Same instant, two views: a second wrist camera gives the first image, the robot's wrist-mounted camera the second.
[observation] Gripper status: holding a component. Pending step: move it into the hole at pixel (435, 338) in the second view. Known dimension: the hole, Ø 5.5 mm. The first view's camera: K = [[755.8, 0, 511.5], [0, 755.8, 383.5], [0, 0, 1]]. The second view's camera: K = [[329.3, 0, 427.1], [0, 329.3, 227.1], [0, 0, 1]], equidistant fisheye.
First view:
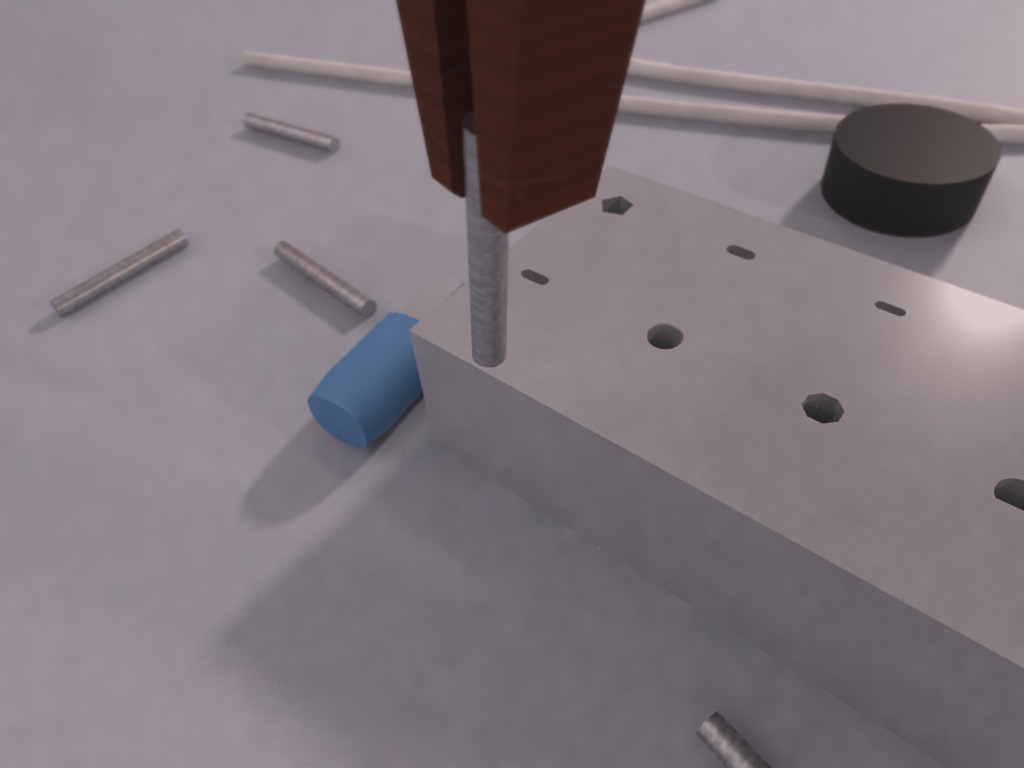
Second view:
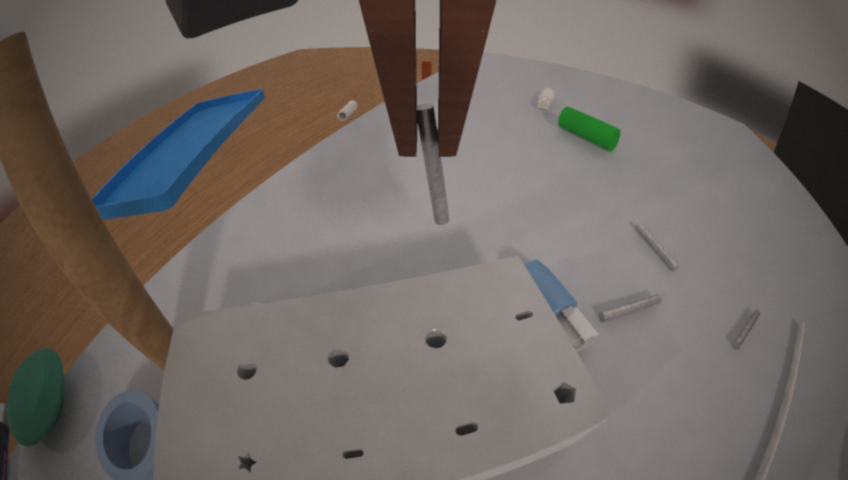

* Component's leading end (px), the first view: (489, 353)
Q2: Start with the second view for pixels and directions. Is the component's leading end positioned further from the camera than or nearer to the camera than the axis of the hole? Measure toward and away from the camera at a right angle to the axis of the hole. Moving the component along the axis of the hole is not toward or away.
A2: Further
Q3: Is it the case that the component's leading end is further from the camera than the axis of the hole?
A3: Yes
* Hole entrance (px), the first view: (664, 336)
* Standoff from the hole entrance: 14.7 mm
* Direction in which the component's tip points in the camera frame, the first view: [-0.02, 0.58, 0.81]
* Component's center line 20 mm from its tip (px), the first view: (487, 240)
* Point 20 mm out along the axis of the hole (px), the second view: (437, 291)
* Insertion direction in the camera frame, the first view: [0.07, 0.67, 0.74]
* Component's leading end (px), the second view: (441, 220)
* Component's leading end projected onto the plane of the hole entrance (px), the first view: (498, 425)
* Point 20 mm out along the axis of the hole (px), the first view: (676, 231)
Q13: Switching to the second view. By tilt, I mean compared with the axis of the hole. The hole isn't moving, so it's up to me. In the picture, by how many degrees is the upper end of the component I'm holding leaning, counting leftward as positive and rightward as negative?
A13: 8.2°
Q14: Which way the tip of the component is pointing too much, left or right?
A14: It points too much to the right.
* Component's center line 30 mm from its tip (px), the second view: (427, 125)
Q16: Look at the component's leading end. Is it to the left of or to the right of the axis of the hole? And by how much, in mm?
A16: Right, 0.4 mm
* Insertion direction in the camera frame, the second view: [0.00, 0.77, 0.64]
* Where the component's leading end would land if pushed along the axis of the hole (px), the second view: (440, 255)
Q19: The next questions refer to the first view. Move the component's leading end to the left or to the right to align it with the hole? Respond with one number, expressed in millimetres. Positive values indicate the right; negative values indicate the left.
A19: +24.9
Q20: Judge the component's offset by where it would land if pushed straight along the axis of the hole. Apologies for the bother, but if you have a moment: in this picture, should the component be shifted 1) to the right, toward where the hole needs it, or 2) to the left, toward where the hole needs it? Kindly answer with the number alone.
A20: 1
